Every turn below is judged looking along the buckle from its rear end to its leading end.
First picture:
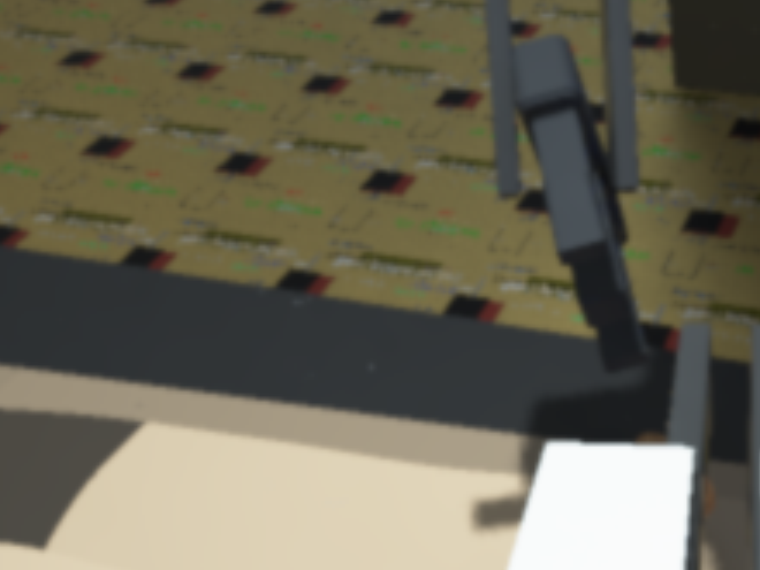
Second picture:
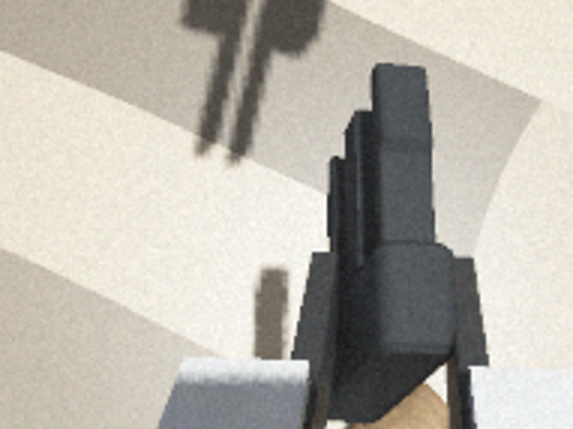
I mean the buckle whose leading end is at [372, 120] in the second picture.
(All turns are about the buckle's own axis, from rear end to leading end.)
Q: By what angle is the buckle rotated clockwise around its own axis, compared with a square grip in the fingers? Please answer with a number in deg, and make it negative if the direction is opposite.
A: 14.5
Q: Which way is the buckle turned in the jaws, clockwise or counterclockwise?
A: Clockwise
